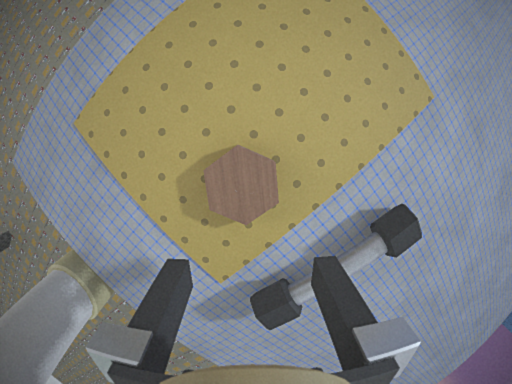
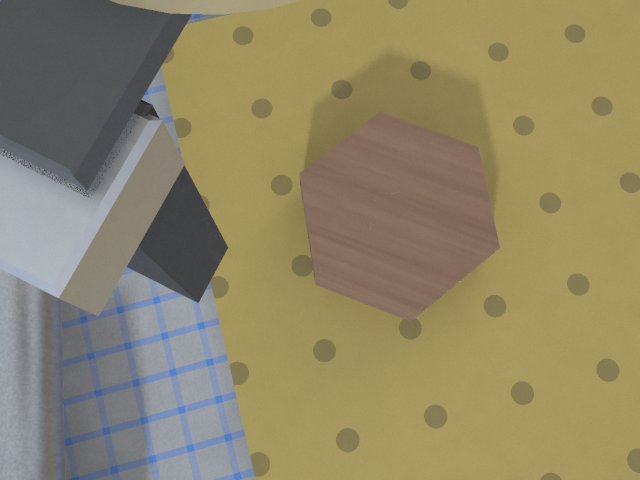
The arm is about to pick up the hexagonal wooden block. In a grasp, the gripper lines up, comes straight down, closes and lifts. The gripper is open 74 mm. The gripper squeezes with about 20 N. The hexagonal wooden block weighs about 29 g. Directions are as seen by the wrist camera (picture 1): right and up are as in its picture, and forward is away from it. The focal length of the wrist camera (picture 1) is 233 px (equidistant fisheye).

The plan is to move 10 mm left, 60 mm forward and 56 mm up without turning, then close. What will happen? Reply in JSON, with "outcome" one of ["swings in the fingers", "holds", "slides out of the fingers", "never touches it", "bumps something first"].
{"outcome": "holds"}

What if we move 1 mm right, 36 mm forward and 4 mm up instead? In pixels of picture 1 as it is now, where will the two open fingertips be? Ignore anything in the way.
[205, 252] and [303, 250]
